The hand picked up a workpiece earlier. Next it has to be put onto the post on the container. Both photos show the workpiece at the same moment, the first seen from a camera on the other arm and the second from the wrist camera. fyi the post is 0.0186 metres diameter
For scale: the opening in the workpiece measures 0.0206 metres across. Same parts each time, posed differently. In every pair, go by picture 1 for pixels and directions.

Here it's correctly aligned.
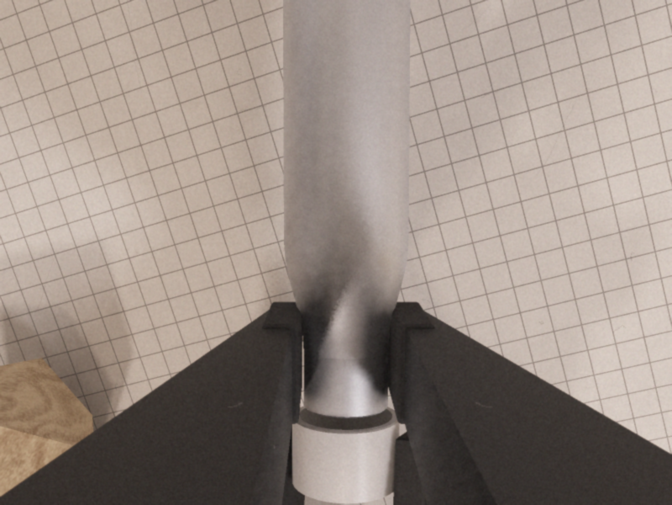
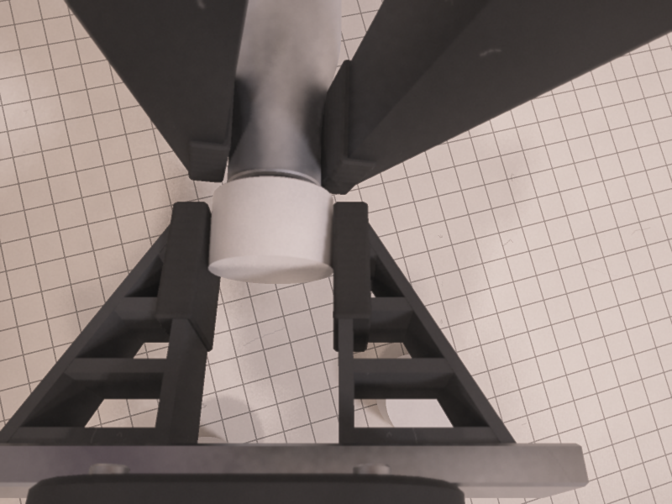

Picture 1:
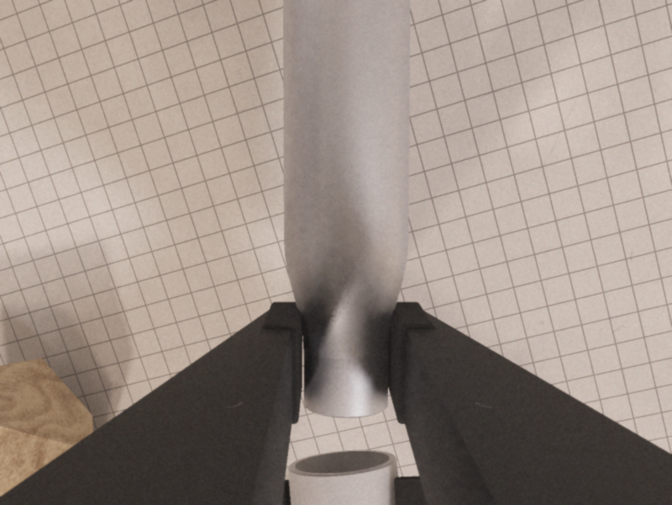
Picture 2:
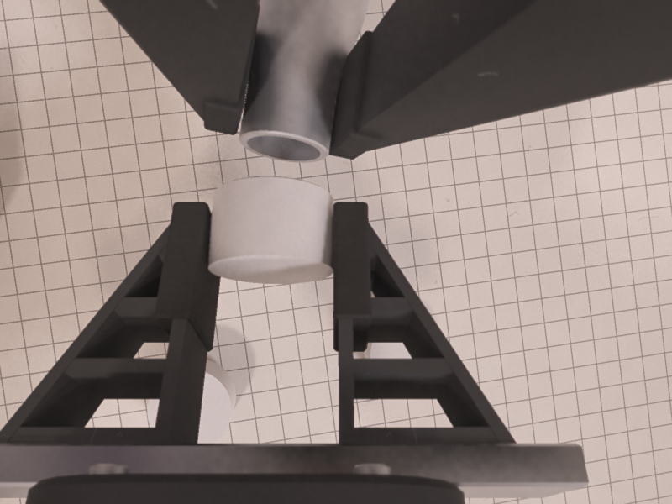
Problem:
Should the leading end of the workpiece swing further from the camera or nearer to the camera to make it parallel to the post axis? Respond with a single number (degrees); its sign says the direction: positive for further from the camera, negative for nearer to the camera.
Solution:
-9
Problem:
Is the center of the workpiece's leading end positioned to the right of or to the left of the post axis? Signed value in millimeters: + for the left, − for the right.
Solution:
1
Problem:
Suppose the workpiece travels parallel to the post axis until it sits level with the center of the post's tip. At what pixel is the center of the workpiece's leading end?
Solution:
(342, 409)
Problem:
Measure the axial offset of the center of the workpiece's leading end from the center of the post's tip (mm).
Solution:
11 mm
